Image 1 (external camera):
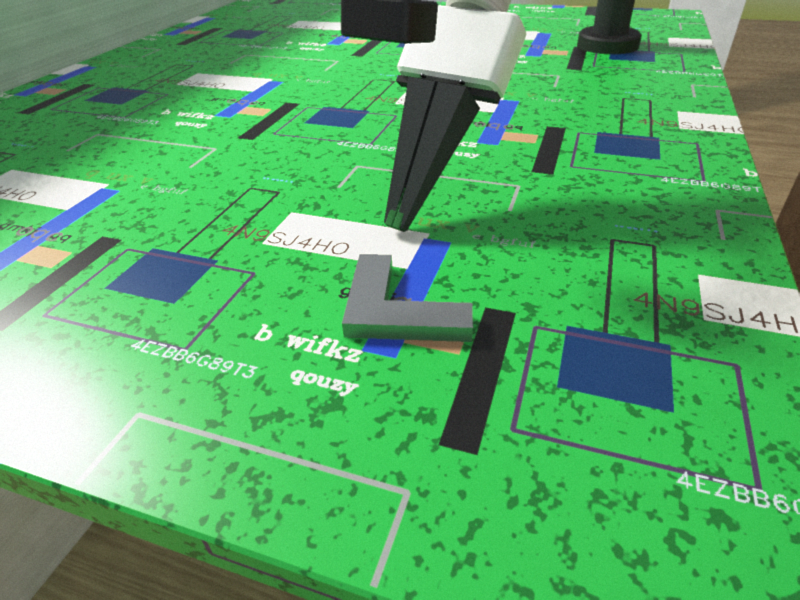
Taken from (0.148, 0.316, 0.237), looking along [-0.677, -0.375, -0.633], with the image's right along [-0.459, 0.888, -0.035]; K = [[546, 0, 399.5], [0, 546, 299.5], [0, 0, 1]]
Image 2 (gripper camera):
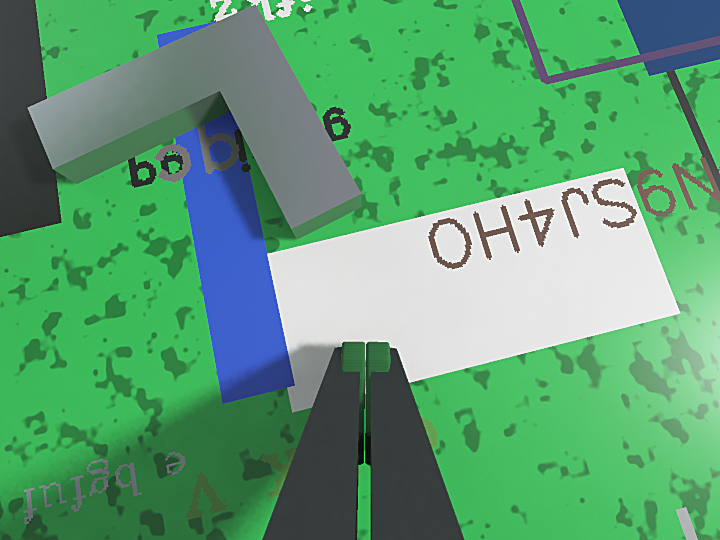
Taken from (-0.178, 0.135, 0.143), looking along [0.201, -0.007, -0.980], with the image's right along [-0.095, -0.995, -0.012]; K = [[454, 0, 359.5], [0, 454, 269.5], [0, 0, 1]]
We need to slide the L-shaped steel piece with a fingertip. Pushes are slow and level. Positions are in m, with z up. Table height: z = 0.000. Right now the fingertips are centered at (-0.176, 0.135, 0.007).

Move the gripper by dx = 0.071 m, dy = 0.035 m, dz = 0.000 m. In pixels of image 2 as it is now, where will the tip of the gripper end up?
(237, 145)

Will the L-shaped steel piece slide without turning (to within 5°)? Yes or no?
Yes
